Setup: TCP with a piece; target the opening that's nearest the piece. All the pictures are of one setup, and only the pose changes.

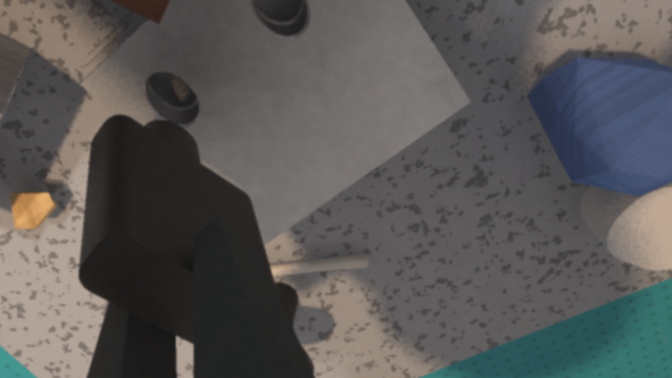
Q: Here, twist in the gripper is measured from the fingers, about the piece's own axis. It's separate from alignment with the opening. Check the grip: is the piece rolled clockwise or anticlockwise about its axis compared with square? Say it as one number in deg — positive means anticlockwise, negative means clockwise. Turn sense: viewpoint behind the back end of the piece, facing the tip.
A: 11

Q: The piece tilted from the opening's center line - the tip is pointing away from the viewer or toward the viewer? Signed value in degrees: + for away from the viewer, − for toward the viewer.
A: 2

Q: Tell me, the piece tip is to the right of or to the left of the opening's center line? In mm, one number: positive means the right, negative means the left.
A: -0.7

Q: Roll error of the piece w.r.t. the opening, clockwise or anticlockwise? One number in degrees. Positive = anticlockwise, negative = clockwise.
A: 11

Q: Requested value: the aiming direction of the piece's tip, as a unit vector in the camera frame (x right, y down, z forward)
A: [-0.09, -0.61, 0.78]

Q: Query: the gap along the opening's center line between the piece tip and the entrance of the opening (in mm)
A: 19.5

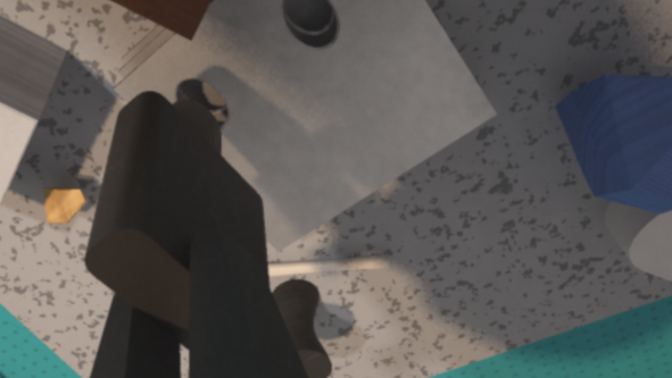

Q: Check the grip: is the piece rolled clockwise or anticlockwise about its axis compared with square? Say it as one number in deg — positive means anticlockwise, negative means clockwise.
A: 0

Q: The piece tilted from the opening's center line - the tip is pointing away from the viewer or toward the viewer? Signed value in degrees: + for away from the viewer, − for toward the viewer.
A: 0

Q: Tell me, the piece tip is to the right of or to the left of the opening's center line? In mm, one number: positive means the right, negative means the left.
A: -2.0

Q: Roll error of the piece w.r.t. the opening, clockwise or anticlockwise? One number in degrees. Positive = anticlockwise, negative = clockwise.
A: 0

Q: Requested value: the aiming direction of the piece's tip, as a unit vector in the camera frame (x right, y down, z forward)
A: [0.02, -0.68, 0.74]

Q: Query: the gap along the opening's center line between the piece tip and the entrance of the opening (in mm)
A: 23.9

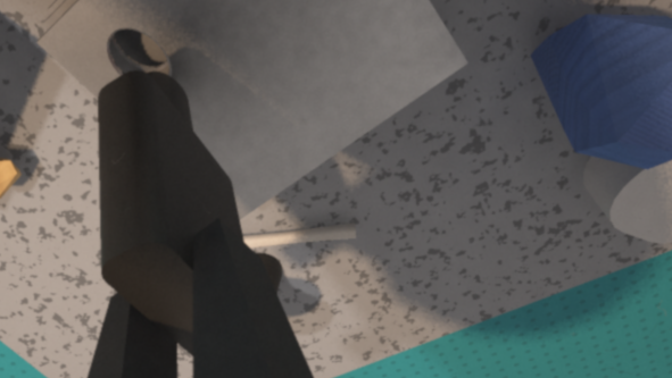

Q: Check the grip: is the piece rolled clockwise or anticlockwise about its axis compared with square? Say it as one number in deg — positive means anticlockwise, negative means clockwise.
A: -9

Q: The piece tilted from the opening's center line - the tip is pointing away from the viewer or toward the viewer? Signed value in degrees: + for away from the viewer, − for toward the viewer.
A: -5

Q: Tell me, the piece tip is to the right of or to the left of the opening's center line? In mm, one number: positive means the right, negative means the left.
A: 8.0

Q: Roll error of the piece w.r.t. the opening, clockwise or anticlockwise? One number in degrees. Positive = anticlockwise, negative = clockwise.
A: -10

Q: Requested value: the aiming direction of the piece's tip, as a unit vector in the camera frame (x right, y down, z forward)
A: [-0.11, -0.77, 0.63]

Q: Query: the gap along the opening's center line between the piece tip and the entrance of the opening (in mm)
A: 9.0

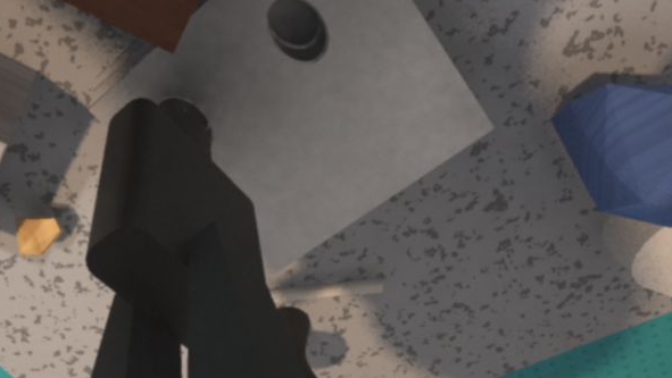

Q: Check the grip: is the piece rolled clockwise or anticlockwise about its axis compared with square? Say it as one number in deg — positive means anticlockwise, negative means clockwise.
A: 0

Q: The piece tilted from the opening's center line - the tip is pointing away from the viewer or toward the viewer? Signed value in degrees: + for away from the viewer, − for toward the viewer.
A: 0

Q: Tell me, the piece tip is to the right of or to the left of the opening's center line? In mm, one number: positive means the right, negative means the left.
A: 0.0

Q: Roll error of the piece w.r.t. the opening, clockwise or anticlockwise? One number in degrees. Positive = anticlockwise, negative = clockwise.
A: 0

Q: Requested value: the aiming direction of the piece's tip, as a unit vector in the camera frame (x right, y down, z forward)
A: [-0.03, -0.65, 0.76]

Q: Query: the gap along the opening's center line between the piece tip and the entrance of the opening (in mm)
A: 4.9

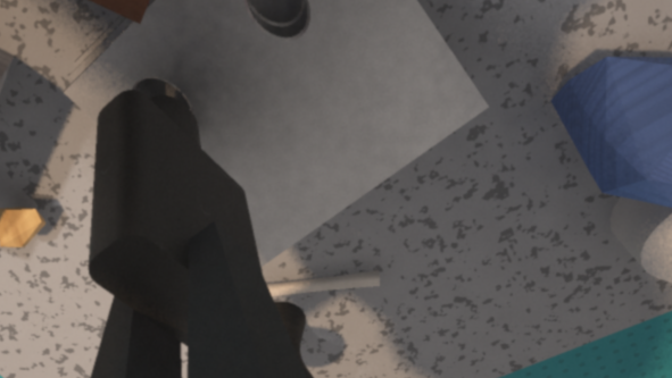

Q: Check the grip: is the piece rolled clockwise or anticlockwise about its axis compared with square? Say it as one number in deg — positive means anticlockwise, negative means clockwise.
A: 0

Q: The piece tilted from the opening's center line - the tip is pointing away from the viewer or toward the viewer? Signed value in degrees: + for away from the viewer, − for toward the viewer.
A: -4

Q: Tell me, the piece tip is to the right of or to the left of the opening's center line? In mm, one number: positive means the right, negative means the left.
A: 3.0

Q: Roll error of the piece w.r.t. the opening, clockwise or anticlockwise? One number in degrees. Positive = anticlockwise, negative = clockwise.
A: -1

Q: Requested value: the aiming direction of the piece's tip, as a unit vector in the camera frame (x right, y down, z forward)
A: [-0.08, -0.69, 0.71]

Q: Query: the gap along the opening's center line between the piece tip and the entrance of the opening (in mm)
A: 1.2

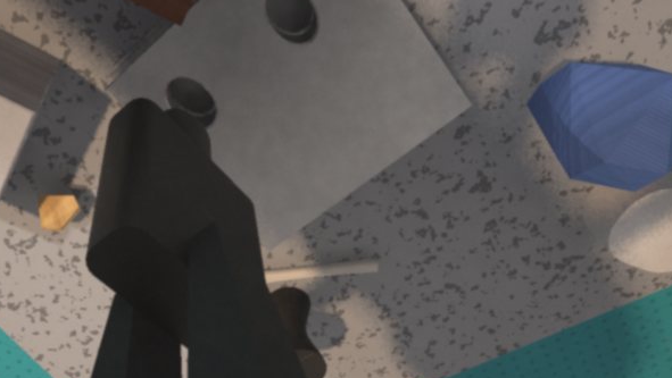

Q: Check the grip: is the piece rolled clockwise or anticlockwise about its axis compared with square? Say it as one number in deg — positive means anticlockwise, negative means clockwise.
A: 0

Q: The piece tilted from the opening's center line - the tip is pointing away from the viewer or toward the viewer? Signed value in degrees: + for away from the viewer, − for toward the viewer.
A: -3

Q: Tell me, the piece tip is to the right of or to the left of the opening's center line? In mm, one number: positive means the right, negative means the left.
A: -2.5

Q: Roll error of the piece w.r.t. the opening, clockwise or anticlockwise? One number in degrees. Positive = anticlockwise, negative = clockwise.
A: 0

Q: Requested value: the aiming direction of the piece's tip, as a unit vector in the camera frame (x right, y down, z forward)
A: [-0.03, -0.65, 0.76]

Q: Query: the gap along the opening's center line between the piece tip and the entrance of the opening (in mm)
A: 34.8

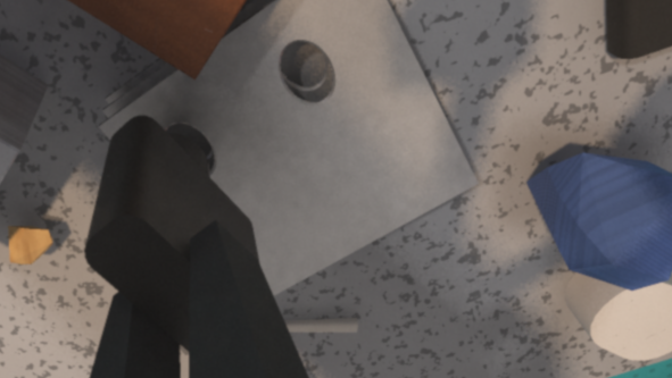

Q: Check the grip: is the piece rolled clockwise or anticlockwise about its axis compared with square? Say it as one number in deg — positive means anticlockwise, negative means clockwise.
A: 0

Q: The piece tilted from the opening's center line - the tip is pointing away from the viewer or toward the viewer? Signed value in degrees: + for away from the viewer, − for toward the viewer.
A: 4

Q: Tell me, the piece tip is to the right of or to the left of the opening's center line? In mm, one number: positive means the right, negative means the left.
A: -1.9

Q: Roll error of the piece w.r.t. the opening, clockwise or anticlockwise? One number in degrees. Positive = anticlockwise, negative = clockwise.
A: 6

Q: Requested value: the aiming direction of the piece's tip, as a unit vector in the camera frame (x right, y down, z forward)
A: [-0.03, -0.56, 0.83]

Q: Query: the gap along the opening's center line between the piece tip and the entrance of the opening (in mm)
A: 7.1

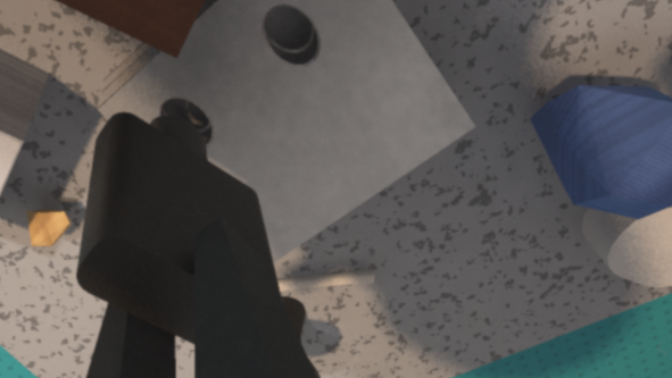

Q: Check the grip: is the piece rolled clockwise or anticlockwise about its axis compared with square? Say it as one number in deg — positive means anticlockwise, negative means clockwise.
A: 13

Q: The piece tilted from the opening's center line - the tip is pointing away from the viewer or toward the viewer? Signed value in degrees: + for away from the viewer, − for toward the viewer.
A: 1

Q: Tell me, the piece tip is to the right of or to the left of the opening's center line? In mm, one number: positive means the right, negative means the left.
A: -3.1

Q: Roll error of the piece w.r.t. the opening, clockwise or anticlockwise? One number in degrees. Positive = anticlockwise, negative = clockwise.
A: 13

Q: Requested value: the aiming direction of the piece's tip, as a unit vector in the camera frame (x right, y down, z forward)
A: [-0.06, -0.63, 0.77]

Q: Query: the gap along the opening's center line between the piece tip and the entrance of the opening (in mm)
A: 20.8
